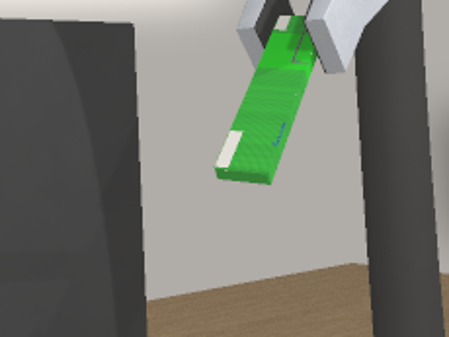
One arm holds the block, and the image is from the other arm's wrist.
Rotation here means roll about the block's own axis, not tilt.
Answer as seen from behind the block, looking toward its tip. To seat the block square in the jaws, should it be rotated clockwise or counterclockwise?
Clockwise

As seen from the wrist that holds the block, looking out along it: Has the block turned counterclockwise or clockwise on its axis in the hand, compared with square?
Counterclockwise

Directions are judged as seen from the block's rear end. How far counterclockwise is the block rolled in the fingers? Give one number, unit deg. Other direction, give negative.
11

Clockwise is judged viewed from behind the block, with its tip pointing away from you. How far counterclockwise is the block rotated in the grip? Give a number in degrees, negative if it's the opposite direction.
11
